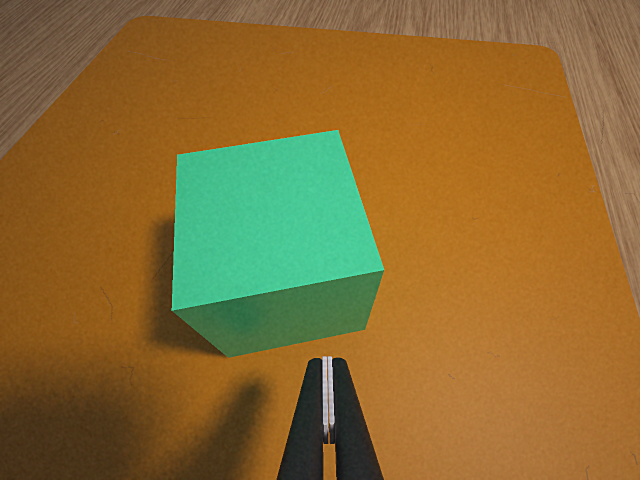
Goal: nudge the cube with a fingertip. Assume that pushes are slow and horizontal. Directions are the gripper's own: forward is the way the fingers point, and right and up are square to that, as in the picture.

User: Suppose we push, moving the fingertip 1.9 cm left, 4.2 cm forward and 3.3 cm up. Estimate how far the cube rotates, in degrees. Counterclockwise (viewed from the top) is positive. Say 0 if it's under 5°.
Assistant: 0

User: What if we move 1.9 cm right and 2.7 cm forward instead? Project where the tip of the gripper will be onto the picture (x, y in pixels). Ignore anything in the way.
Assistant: (380, 310)

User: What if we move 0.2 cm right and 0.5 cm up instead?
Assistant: (334, 351)
